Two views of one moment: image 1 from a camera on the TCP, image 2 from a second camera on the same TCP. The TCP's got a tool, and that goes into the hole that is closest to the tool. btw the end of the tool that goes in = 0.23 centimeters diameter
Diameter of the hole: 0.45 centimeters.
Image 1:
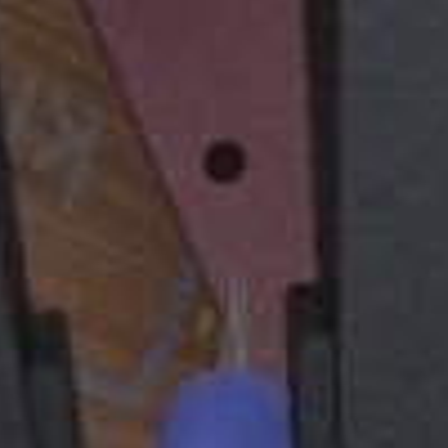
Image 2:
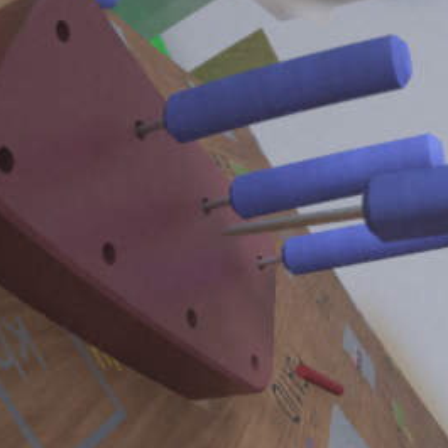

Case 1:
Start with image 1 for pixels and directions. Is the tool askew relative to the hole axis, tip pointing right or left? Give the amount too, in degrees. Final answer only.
5 deg right
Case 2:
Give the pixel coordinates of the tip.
(238, 272)
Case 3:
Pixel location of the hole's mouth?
(225, 162)
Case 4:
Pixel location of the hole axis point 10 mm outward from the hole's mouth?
(231, 196)
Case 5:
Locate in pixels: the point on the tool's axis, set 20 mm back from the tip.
(233, 368)
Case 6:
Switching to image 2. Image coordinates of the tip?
(219, 233)
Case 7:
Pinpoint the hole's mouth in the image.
(109, 253)
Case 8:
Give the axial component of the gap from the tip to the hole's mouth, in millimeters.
27.2
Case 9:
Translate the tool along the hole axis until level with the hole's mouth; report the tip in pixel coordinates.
(110, 258)
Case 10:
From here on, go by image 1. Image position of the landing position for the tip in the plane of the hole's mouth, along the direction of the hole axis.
(220, 170)
